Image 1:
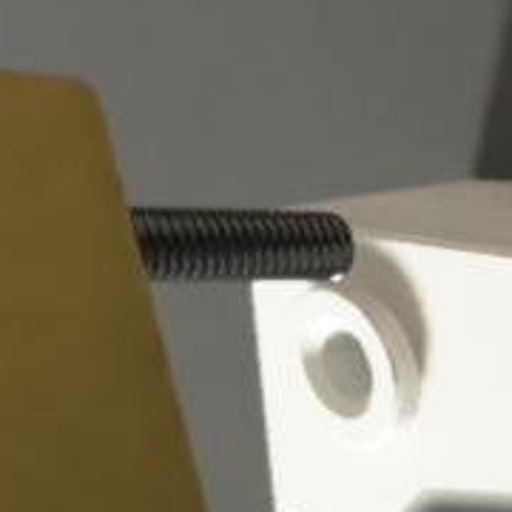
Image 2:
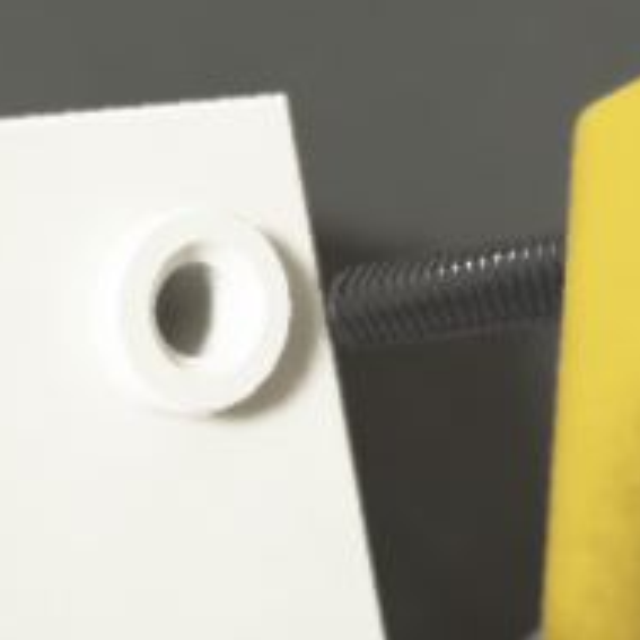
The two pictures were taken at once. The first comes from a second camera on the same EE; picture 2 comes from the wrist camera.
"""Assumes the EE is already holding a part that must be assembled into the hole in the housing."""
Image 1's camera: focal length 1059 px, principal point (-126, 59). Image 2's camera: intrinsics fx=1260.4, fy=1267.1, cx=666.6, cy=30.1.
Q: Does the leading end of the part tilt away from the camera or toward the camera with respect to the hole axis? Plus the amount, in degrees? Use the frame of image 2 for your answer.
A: 8.5 degrees toward
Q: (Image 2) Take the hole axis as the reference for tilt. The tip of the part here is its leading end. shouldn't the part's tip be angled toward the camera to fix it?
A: no
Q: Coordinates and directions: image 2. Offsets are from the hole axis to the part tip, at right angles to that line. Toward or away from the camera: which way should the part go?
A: Toward the camera
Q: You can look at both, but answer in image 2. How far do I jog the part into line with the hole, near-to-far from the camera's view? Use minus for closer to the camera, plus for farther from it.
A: -14.8 mm
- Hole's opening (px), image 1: (335, 367)
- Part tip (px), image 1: (331, 246)
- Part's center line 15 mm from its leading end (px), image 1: (218, 244)
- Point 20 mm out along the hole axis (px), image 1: (186, 398)
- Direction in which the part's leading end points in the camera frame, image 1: [0.94, 0.07, 0.32]
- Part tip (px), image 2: (354, 308)
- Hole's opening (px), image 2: (208, 307)
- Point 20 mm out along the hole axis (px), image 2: (361, 277)
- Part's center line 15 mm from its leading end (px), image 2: (481, 288)
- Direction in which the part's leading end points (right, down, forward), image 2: [-0.88, 0.21, 0.42]
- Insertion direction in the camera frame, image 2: [-0.81, 0.23, 0.54]
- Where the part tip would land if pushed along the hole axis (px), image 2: (342, 310)
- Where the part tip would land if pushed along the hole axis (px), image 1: (343, 244)
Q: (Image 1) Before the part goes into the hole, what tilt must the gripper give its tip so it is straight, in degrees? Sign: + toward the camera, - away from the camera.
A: +3.8°
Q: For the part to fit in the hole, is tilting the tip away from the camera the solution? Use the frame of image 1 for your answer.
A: No
